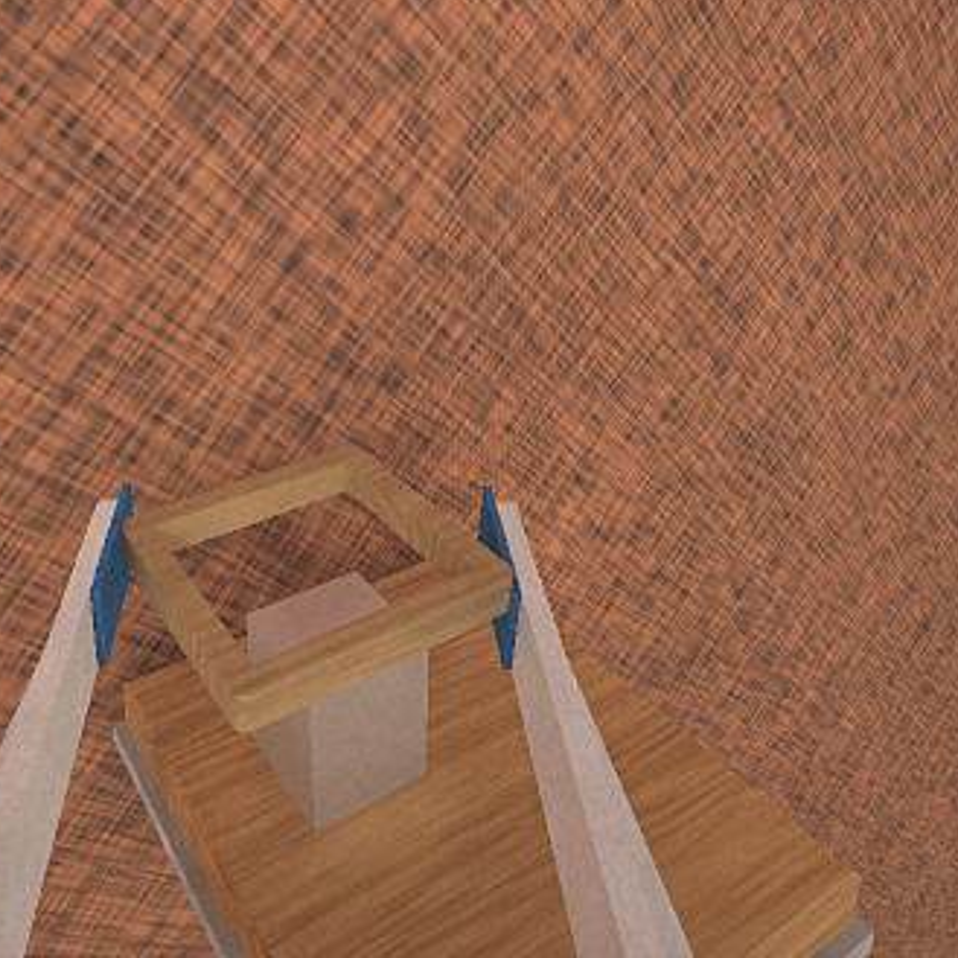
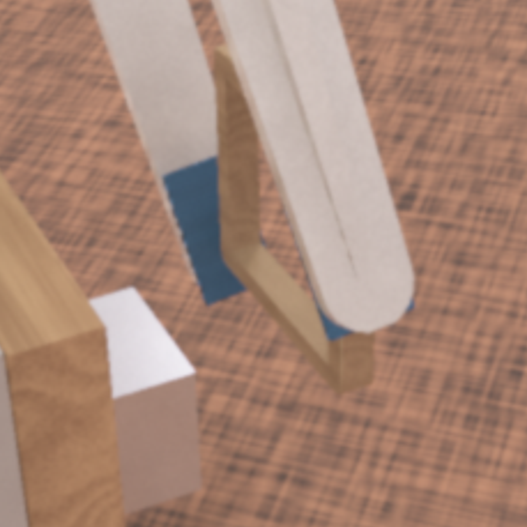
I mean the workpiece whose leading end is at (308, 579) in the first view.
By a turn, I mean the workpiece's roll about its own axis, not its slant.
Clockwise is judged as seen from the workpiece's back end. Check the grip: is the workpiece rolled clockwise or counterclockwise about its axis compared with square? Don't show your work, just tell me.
counterclockwise
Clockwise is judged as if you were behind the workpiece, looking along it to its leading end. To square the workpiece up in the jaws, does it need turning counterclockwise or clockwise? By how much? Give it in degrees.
clockwise, 30 deg
